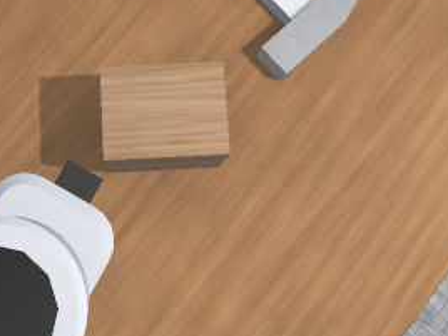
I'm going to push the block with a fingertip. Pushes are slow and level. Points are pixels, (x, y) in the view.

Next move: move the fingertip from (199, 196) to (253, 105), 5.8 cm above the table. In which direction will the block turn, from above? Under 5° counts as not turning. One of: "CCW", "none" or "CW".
CCW
